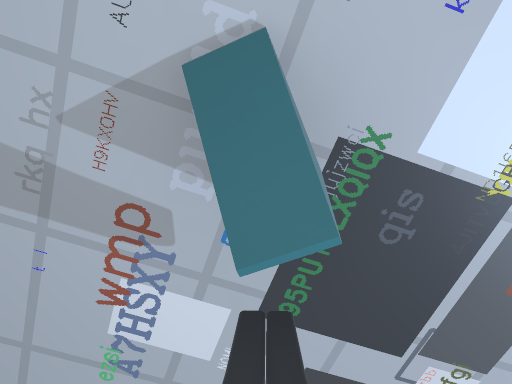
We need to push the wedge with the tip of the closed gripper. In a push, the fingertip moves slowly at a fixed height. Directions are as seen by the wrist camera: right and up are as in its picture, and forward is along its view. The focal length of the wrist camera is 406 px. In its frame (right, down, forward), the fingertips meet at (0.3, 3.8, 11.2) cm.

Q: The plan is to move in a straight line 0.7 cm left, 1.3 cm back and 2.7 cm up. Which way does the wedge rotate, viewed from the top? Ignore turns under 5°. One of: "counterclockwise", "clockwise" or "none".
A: clockwise
